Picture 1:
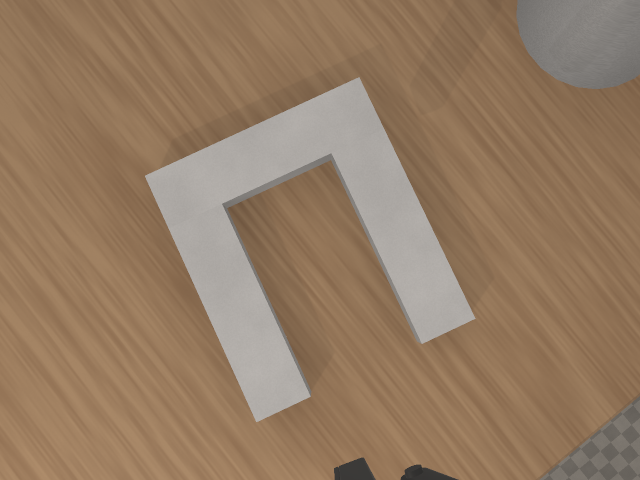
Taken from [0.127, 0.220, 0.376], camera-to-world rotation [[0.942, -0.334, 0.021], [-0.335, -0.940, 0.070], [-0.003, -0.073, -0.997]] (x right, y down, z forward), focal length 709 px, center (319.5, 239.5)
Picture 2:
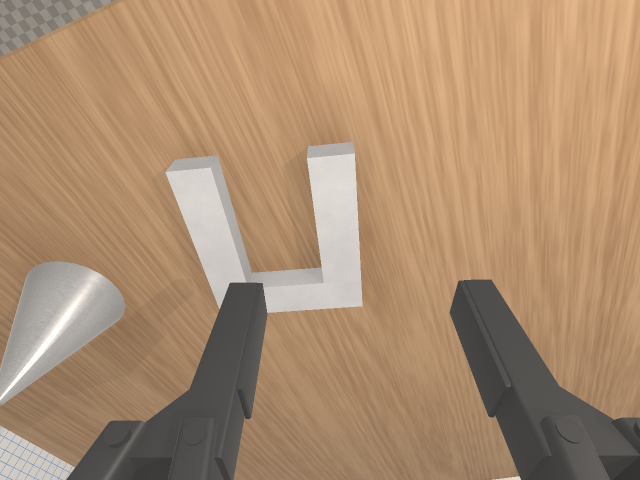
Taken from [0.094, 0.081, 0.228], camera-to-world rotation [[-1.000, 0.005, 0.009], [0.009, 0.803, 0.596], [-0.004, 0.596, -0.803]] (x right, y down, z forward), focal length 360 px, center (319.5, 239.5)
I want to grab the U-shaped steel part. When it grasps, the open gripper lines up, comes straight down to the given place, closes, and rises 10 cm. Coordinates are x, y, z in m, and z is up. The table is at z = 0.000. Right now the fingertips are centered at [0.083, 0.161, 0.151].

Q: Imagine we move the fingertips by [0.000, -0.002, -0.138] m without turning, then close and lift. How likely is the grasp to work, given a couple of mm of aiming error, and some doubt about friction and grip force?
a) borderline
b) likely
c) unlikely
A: c

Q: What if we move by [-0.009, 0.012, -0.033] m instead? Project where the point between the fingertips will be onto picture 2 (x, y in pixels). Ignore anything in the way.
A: [372, 258]

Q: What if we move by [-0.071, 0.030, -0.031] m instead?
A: [517, 294]
